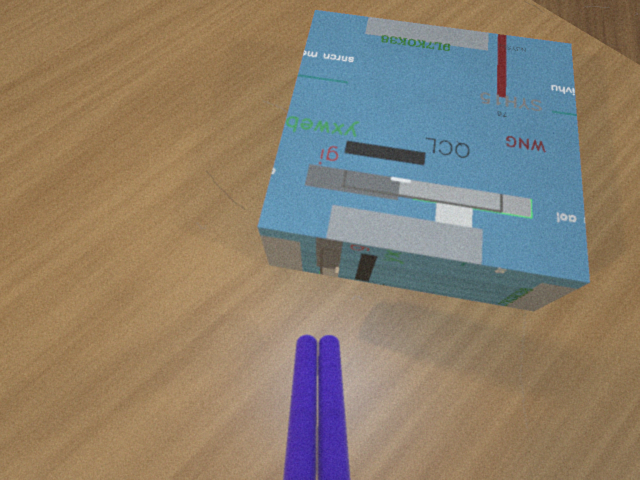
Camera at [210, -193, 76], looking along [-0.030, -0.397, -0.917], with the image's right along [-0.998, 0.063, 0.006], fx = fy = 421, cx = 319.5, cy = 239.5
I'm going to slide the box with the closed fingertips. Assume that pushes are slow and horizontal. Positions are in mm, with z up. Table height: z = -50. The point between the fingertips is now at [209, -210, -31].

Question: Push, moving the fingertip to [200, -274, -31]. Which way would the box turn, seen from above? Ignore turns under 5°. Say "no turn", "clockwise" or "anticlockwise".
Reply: clockwise
